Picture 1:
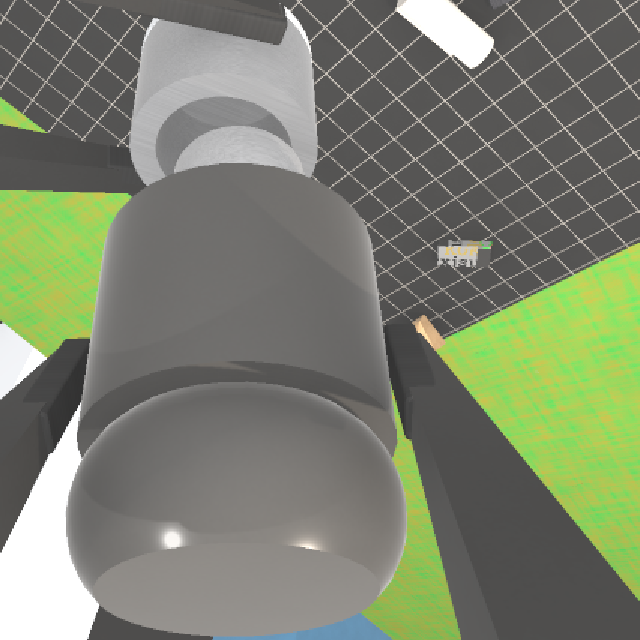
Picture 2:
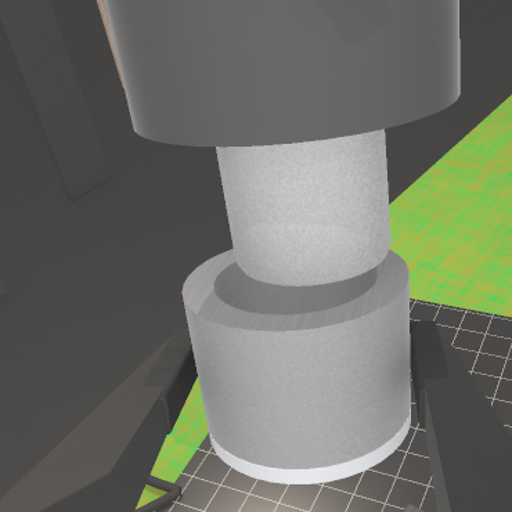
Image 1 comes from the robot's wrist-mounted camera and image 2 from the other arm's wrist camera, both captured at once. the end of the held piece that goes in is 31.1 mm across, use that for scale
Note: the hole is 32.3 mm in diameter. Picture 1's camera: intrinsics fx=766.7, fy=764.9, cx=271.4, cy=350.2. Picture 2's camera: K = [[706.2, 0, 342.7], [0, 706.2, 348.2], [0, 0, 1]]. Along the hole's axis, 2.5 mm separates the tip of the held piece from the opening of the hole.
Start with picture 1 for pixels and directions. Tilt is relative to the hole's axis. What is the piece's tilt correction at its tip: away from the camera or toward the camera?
The tip needs 1.5° toward the camera.
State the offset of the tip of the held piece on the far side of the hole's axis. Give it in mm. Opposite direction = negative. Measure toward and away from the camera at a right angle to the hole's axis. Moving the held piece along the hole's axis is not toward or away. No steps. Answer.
4.6
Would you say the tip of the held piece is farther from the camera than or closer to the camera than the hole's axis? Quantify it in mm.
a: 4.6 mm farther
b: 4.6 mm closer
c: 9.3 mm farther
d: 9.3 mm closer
a
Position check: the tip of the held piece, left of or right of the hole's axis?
Right
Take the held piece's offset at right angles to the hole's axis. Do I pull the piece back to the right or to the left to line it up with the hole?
left
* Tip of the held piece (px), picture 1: (239, 176)
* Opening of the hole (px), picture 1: (224, 153)
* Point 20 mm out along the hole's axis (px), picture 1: (222, 214)
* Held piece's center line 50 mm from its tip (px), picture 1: (238, 343)
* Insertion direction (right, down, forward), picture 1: [-0.01, -0.83, 0.56]
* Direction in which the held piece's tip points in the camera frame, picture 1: [-0.02, -0.81, 0.58]
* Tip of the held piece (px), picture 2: (314, 254)
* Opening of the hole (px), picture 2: (296, 276)
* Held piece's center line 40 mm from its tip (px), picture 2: (289, 38)
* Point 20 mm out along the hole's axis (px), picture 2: (285, 176)
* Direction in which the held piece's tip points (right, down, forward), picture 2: [0.09, 0.86, 0.50]
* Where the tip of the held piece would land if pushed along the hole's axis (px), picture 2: (315, 266)
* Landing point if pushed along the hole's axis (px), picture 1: (239, 169)
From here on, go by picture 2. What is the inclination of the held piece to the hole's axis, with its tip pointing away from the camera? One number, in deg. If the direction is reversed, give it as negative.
-0.3
